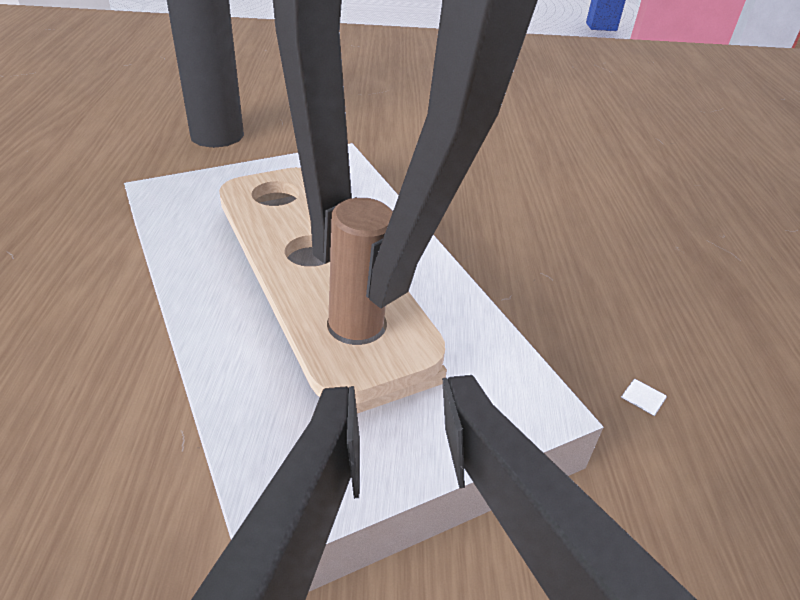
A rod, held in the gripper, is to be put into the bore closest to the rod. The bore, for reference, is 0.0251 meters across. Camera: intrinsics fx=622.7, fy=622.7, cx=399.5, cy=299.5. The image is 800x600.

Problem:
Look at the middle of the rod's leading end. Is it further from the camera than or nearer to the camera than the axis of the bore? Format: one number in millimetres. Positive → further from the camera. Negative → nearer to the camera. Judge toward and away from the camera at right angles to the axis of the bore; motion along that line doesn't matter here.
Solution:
0.2
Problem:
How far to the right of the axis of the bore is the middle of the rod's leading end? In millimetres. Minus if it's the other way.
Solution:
-0.4
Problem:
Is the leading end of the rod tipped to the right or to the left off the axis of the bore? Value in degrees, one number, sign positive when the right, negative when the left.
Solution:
-2.6
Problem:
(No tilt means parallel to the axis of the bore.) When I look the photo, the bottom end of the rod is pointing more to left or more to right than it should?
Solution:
left
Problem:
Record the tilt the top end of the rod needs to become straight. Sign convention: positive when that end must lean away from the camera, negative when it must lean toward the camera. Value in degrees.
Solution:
2.6°
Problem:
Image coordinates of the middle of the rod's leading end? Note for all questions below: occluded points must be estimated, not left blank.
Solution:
(356, 321)
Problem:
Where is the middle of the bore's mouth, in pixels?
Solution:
(357, 323)
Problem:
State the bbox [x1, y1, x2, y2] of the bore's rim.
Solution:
[326, 303, 387, 345]
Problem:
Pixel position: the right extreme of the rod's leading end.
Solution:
(380, 322)
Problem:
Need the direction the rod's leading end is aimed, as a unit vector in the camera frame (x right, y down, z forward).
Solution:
[-0.10, 0.72, 0.68]
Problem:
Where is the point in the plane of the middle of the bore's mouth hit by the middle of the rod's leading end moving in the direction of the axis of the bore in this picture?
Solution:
(356, 323)
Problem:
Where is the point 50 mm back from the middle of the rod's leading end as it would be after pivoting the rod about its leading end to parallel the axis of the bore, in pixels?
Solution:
(357, 221)
